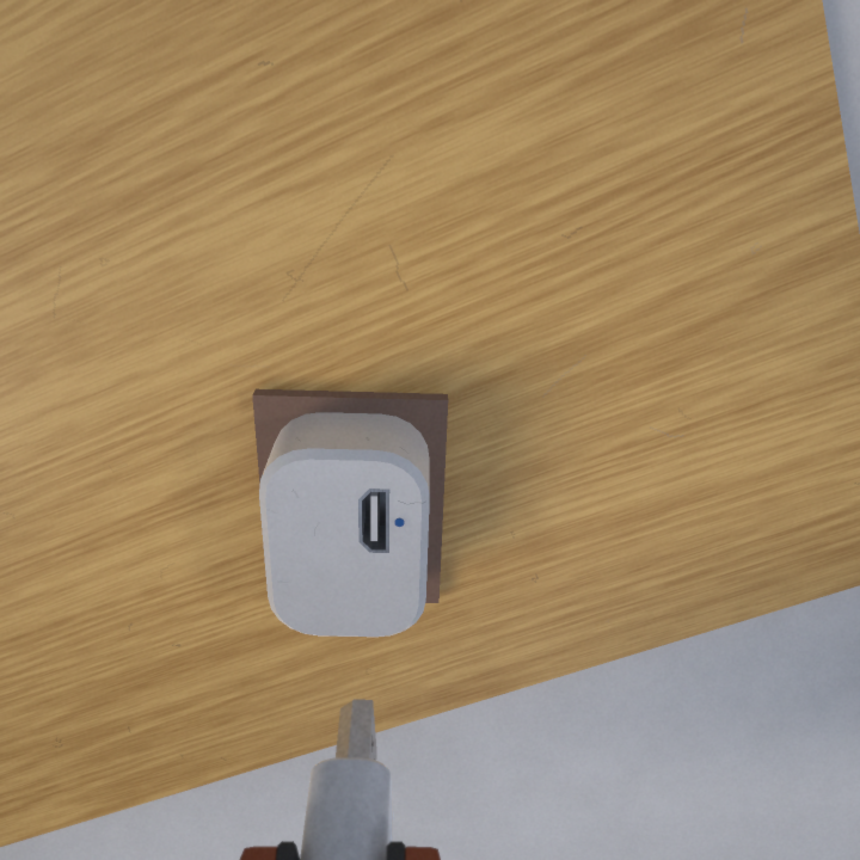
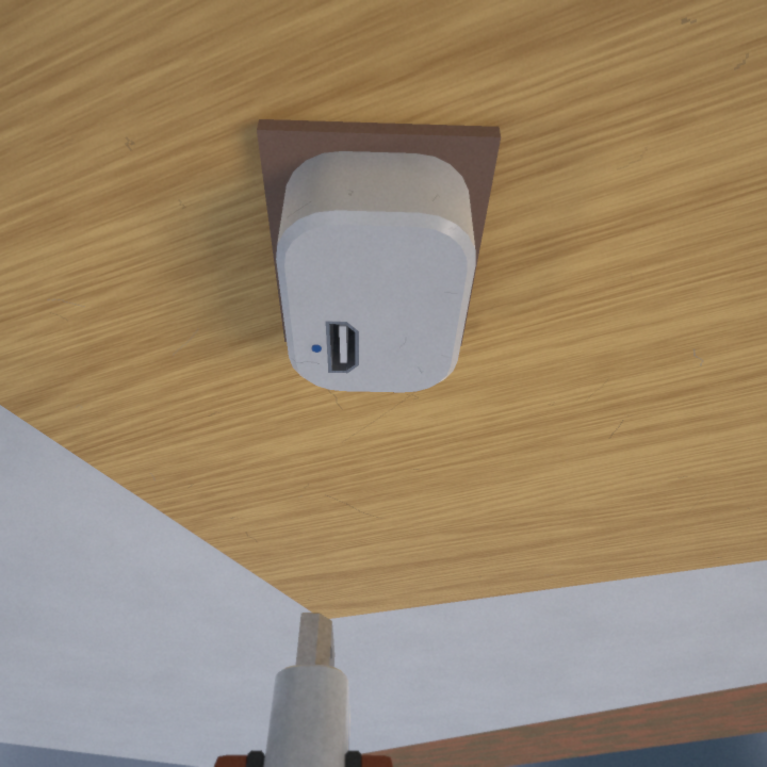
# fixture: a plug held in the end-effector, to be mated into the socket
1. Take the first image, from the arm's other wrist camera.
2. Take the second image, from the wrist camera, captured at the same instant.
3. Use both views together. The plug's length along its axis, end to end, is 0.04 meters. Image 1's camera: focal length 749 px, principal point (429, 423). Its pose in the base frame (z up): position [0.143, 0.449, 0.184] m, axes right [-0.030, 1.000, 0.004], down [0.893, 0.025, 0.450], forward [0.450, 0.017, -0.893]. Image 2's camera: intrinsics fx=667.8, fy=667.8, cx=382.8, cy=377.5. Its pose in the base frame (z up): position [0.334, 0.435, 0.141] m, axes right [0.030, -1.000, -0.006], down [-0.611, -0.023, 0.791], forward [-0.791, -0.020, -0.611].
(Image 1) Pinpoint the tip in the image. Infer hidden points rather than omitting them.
(359, 725)

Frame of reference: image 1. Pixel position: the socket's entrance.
(374, 521)

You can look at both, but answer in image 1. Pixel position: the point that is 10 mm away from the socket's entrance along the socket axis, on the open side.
(370, 550)

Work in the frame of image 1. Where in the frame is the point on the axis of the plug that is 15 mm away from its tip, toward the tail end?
(350, 839)

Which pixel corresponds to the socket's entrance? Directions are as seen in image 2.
(343, 348)

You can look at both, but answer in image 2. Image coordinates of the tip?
(319, 636)

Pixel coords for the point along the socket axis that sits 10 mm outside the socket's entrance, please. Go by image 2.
(340, 388)

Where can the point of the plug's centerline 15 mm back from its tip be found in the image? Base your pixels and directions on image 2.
(310, 739)

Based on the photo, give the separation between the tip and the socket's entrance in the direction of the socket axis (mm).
55.3 mm

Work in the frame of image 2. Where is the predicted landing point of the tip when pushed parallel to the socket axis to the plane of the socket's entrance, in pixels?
(336, 358)

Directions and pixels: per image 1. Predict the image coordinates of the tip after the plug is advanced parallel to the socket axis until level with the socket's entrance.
(380, 508)

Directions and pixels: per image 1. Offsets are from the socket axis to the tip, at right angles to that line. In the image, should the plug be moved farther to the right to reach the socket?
No

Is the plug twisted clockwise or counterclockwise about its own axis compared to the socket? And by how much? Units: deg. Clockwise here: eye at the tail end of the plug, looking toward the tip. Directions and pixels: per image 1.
Counterclockwise, 1°

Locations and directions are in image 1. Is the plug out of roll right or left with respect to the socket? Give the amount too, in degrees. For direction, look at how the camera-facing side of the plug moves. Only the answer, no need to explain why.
Left, 1°

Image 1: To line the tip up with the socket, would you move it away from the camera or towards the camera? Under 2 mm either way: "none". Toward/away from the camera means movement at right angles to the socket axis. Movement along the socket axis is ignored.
Away

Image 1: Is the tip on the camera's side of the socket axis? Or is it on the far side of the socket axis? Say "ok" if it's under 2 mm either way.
Camera's side

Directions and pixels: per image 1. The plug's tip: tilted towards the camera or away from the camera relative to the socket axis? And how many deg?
Towards, 13°

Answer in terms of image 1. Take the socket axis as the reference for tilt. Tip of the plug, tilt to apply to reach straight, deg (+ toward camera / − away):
-13°
